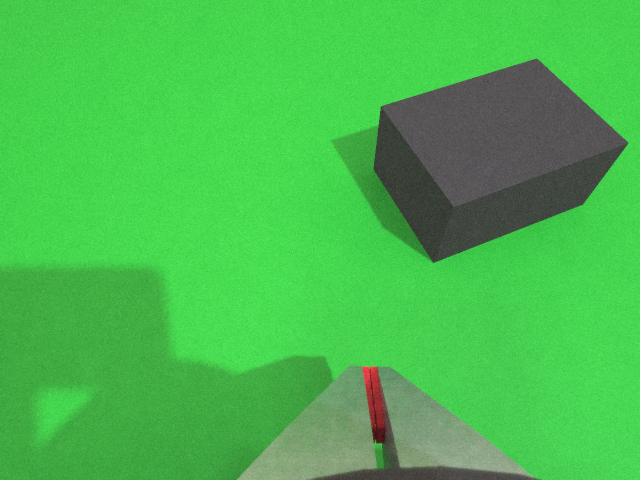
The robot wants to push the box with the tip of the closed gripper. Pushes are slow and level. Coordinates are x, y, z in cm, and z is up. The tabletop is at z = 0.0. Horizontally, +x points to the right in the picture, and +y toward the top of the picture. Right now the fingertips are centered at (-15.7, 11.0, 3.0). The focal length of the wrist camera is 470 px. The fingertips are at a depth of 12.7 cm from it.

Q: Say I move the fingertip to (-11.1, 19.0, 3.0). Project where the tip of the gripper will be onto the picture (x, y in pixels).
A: (481, 154)

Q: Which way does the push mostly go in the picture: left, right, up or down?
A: up

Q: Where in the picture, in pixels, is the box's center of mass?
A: (486, 157)

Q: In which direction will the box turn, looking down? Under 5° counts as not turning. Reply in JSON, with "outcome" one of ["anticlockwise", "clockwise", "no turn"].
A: {"outcome": "no turn"}

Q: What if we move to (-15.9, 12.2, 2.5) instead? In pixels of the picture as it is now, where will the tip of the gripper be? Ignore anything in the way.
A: (358, 338)

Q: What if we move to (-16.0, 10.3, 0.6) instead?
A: (353, 420)

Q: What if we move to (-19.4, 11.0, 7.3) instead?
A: (191, 306)

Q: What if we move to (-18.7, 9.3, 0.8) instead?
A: (261, 457)

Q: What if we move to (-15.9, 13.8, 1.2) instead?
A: (353, 307)

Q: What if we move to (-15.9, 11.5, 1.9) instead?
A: (355, 368)
